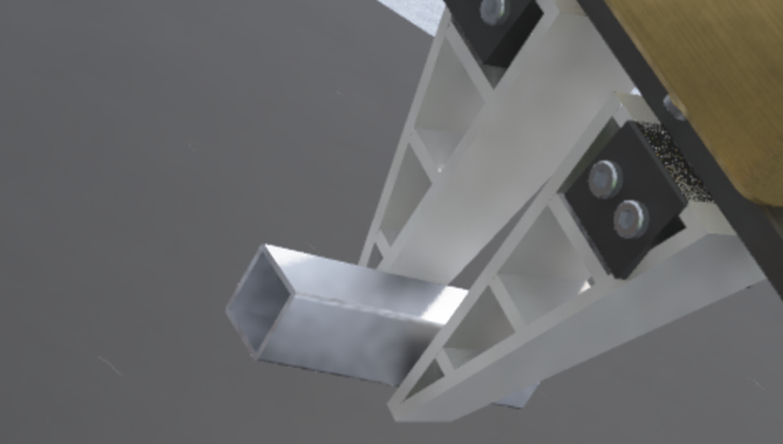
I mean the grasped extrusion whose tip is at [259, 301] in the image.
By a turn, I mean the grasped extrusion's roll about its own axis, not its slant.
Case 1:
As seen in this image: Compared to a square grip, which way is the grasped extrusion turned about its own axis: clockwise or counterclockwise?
Counterclockwise
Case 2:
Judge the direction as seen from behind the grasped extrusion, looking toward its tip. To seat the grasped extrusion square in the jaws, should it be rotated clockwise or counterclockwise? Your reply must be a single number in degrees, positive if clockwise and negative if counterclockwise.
-13
